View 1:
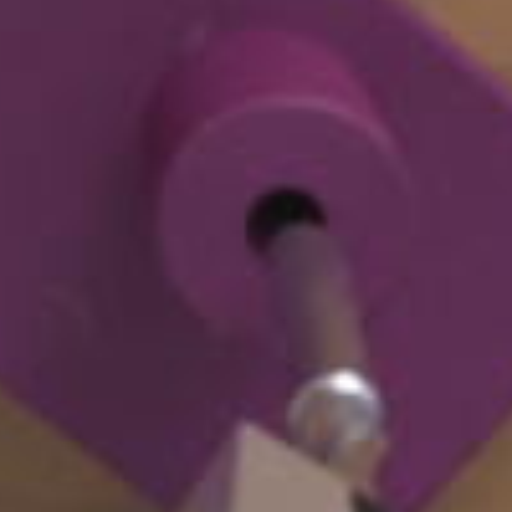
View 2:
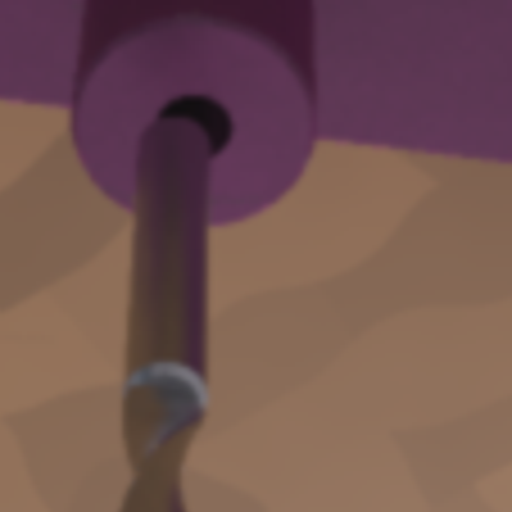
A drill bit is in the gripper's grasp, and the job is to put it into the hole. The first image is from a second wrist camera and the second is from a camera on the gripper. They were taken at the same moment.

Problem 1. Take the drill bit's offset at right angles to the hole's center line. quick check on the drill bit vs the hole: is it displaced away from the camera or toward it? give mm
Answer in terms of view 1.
away from the camera, 1 mm
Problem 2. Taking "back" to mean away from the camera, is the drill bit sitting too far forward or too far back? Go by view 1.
too far back
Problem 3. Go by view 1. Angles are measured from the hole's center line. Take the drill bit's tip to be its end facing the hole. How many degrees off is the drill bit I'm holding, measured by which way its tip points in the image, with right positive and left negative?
2°
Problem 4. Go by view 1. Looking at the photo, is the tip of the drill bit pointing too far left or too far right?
It's pointing too far right.
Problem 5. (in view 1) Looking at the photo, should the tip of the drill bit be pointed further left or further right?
It should be pointed further left.
